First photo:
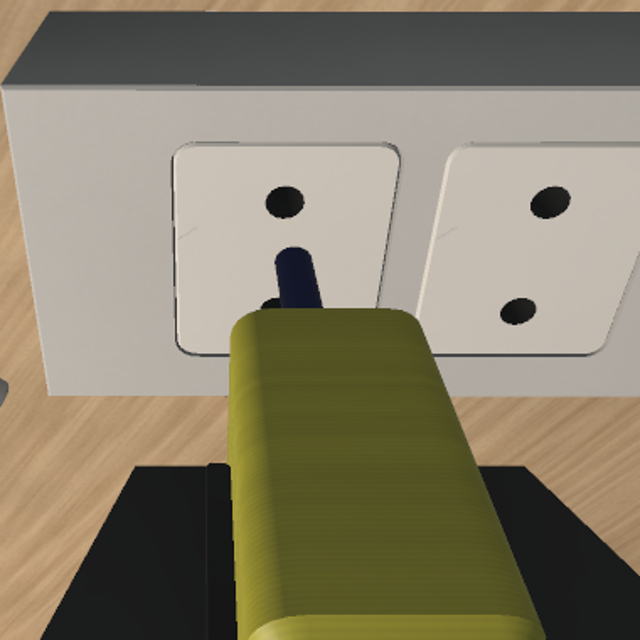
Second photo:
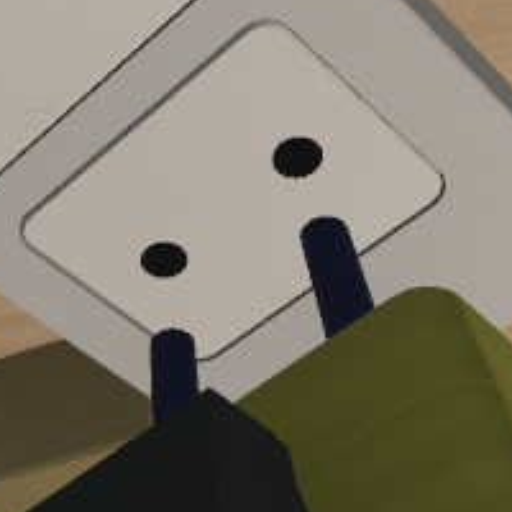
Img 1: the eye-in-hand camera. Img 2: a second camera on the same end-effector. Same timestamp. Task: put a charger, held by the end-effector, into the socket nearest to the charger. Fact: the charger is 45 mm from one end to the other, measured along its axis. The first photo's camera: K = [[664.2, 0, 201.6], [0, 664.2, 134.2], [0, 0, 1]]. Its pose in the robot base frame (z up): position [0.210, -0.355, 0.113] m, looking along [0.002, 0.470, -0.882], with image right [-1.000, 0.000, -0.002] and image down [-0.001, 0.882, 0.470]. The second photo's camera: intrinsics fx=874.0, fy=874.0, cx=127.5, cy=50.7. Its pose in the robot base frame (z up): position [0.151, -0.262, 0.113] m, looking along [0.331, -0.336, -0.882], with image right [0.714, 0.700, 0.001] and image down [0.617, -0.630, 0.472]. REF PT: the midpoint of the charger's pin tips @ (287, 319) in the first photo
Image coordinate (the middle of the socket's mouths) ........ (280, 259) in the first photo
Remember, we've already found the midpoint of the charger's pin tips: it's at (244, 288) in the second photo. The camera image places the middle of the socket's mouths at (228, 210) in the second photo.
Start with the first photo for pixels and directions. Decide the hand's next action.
It's lined up and straight, so slide it straight in.
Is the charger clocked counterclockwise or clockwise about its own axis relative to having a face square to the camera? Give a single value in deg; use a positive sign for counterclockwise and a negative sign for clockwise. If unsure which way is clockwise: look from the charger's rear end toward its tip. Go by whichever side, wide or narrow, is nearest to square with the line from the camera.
-10
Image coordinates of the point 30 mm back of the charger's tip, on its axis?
(328, 574)
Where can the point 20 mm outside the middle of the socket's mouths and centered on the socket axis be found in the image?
(299, 372)
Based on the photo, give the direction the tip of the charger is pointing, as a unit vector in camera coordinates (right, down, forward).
[0.00, -0.47, 0.88]
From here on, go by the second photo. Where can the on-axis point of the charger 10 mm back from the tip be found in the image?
(258, 372)
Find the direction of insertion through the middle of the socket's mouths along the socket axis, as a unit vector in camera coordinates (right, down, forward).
[0.00, -0.47, 0.88]
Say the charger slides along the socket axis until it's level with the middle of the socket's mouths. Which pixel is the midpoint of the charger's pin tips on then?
(231, 211)
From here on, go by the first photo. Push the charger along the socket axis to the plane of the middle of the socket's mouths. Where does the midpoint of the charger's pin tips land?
(278, 260)
